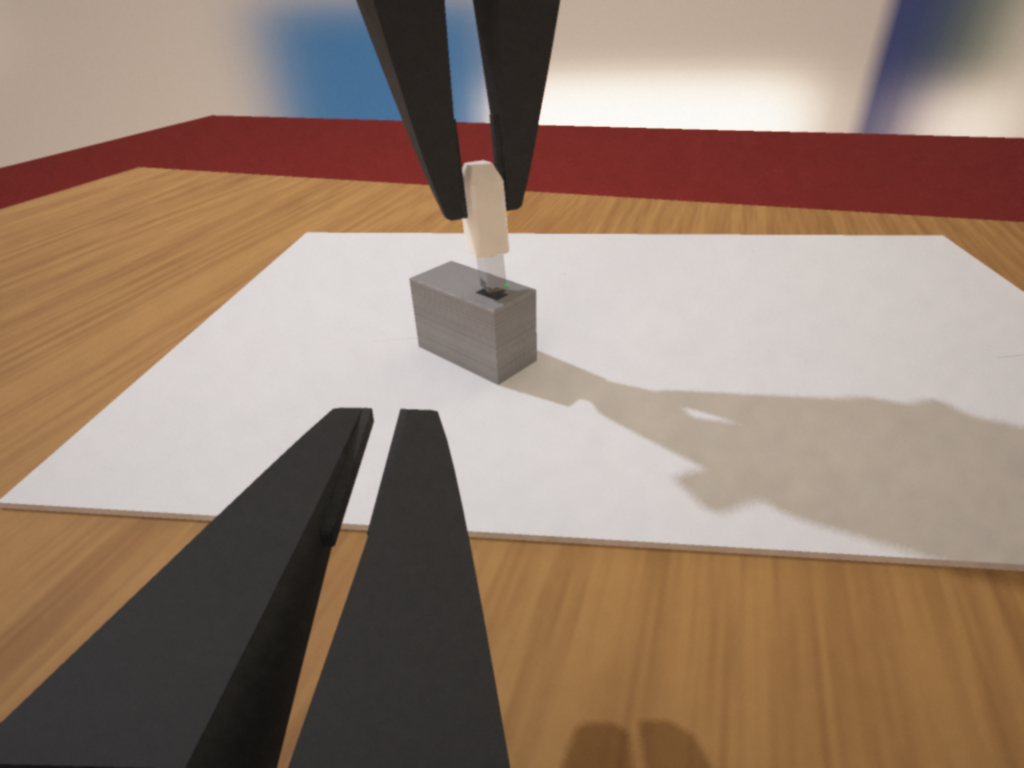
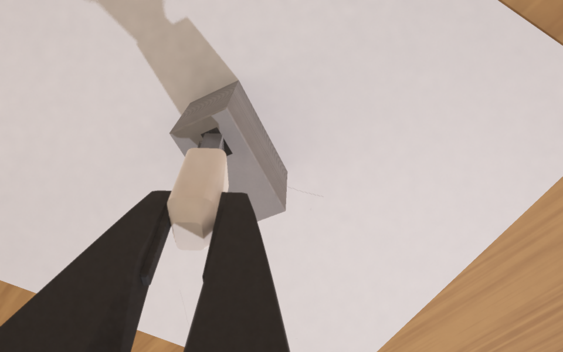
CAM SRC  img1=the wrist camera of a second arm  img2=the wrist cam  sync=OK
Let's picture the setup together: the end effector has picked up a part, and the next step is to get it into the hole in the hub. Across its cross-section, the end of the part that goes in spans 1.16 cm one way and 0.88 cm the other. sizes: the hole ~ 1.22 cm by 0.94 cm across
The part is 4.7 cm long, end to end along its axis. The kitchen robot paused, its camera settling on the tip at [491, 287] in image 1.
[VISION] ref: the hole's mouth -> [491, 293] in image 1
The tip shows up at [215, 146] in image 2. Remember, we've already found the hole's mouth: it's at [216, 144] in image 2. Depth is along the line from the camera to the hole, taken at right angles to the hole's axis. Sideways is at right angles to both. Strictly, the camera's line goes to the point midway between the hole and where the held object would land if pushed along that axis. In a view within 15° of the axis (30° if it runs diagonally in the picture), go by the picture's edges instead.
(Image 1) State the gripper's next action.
Swing the part's back end 3° right and 6° towards the camera, pivoting on its tip. Turn it 27° counterclockwise, as seen from its back end. Then push it straight in.

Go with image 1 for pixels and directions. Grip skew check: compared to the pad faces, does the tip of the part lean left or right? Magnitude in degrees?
0°
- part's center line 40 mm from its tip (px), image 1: [480, 184]
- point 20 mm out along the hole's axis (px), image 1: [489, 245]
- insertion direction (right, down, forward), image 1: [0.03, 0.83, 0.56]
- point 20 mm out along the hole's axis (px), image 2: [206, 169]
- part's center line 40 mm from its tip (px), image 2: [194, 219]
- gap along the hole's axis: 2.6 mm
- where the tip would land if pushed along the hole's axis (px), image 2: [216, 143]
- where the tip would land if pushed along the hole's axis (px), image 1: [492, 293]
